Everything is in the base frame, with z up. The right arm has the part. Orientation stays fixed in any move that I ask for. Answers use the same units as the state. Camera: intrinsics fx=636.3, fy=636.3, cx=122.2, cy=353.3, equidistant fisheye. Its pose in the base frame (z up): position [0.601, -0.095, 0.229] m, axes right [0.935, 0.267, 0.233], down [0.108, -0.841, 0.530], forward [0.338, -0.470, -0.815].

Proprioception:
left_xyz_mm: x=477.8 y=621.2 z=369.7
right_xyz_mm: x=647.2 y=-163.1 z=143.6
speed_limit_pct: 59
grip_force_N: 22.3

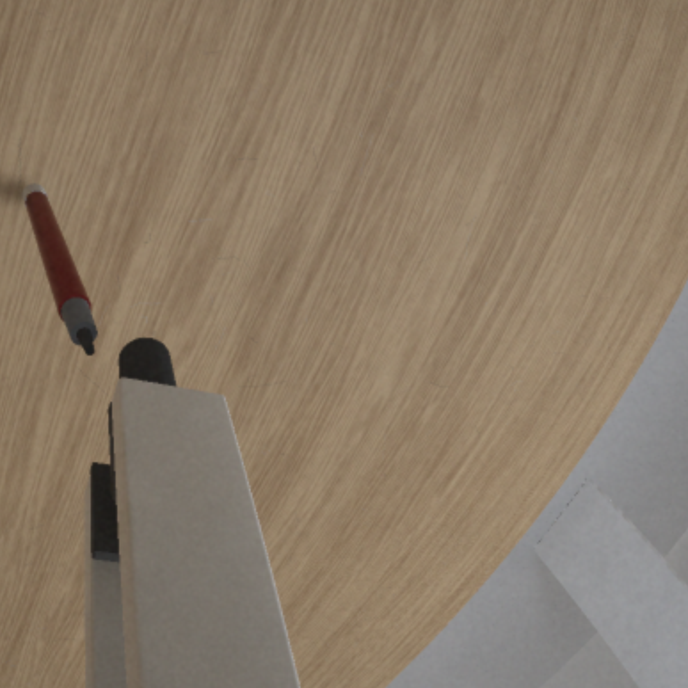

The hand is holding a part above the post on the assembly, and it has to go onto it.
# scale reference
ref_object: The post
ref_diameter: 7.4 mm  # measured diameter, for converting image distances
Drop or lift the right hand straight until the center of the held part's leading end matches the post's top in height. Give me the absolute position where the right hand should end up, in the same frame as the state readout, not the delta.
x=647.2 y=-163.1 z=142.3
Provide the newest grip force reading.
22.3 N
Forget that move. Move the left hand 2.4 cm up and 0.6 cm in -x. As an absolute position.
x=471.8 y=621.2 z=393.7
